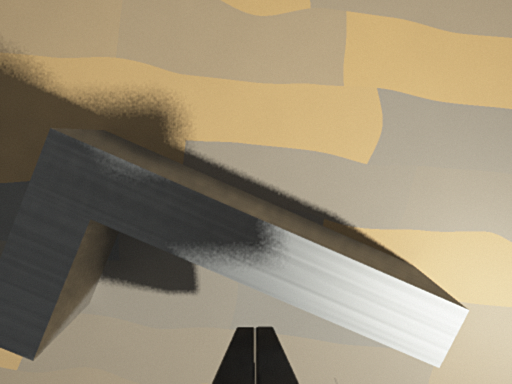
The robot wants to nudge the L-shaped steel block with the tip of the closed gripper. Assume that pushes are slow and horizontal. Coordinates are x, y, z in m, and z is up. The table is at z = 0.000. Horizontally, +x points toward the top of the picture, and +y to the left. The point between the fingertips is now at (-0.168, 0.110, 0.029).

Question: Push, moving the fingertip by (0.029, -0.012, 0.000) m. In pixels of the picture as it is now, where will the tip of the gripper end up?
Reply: (305, 234)

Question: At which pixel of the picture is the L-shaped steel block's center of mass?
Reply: (202, 240)

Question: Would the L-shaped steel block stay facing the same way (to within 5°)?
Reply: No.
